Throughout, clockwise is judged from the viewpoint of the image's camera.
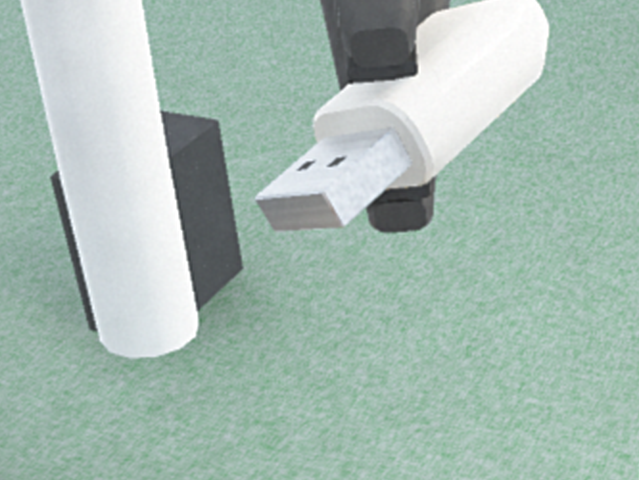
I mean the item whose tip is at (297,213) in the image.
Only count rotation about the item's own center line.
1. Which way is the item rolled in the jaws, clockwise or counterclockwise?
Counterclockwise
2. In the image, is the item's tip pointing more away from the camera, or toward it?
Toward
